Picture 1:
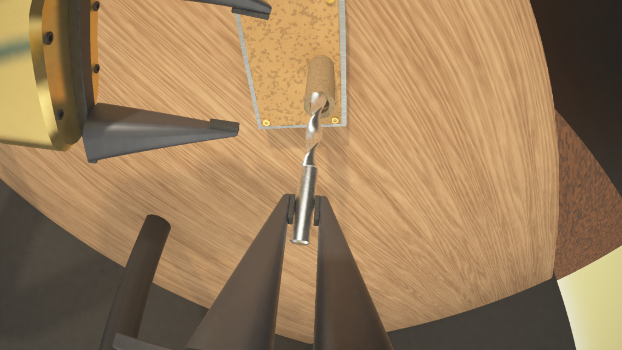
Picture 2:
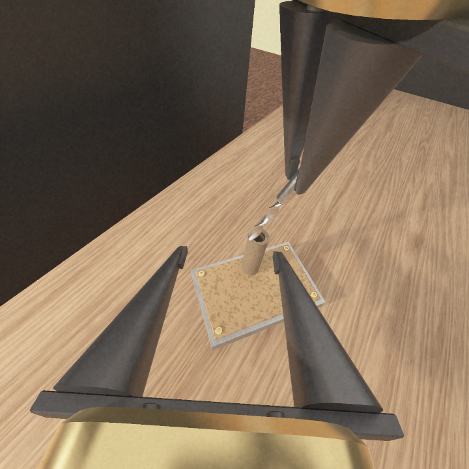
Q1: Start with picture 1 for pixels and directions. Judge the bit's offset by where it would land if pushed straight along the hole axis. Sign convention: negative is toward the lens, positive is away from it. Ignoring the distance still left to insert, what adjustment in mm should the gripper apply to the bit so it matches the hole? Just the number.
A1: 8.0

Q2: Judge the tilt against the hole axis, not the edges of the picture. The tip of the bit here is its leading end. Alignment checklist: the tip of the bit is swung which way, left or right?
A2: right

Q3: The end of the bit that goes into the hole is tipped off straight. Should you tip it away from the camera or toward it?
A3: away

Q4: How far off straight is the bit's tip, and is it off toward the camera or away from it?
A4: 21°, toward the camera

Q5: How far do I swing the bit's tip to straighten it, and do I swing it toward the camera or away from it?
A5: 21°, away from the camera
